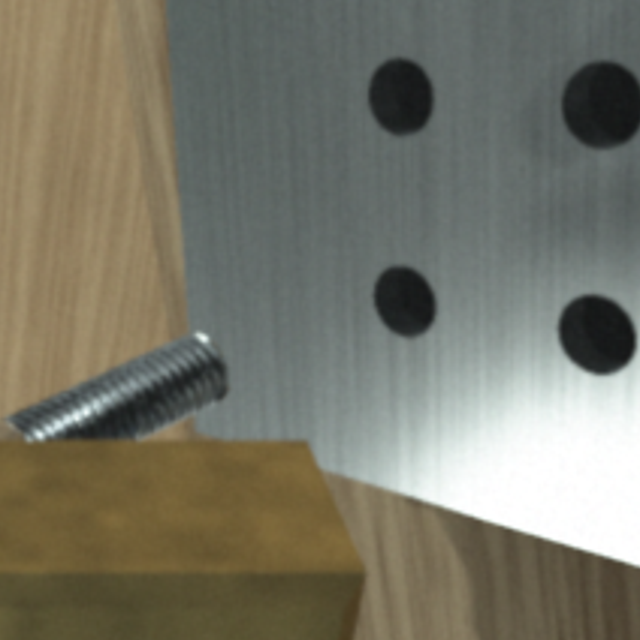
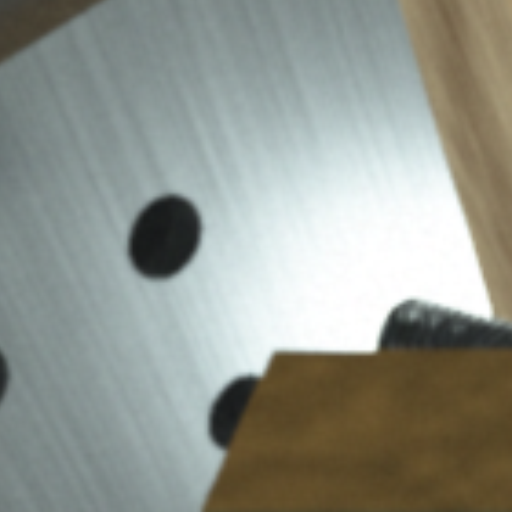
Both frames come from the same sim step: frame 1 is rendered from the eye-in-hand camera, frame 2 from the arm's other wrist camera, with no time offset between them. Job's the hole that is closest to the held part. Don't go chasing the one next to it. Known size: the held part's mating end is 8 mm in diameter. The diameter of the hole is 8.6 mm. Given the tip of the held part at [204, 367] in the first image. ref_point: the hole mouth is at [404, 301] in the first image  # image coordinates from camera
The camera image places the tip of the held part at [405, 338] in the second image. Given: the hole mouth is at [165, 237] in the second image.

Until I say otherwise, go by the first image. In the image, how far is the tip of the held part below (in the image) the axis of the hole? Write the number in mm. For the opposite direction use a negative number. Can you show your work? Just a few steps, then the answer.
Leading end at [204, 367], hole at [404, 301]
Gap along the axis ≈ 31.3 mm
Pushed straight in, it lands at [398, 292]
Its miss has a component of 10.7 px up in the image
Scale that way ≈ 8.69 px/mm
Offset = 10.7 / 8.69 = 1.2 mm
=> -1.2
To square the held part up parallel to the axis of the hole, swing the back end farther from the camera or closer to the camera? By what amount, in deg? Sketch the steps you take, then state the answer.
If it were straight, the held part would be seen about 48° from end-on
It's seen about 52° from end-on
Its back end leans 52 - 48 = 4° farther from the camera, so its leading end points closer to the camera
=> closer, 4°
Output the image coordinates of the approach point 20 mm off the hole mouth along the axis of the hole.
[285, 348]
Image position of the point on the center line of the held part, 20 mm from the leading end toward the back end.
[56, 437]
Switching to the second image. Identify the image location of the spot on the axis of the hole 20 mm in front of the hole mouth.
[307, 297]
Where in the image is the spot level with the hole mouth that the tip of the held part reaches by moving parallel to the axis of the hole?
[174, 241]
